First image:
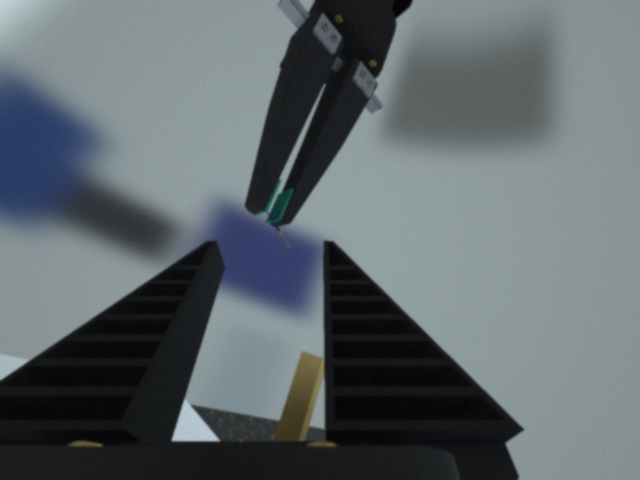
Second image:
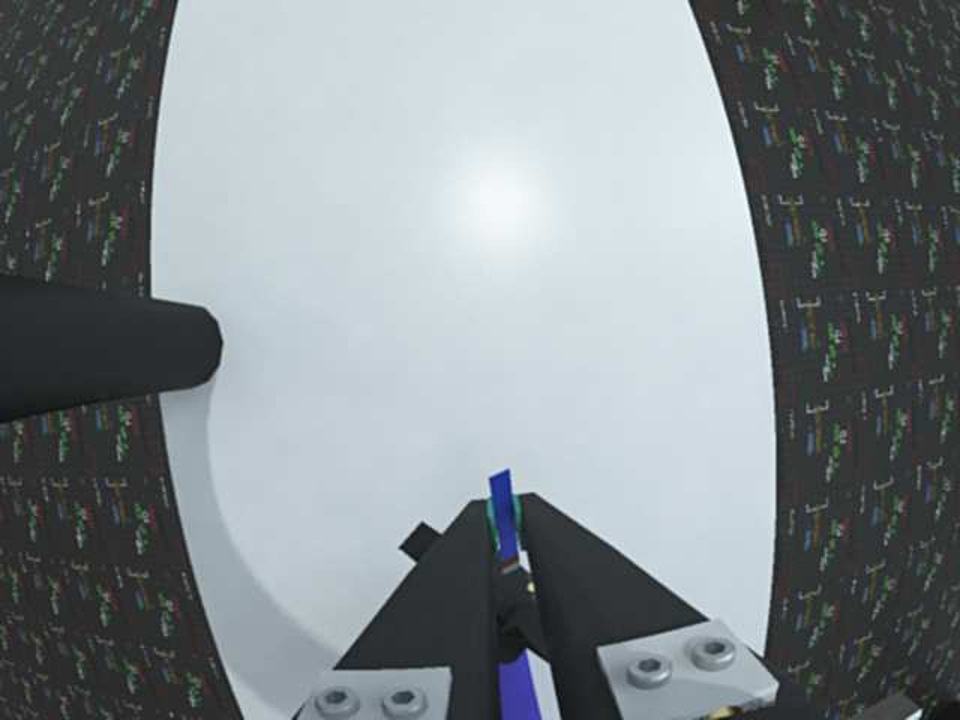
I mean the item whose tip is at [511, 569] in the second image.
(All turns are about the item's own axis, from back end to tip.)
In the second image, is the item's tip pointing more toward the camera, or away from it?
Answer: away
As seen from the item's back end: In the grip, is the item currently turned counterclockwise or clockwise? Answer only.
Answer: counterclockwise
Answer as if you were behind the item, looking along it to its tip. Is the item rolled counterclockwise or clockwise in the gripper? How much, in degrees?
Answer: counterclockwise, 23 deg
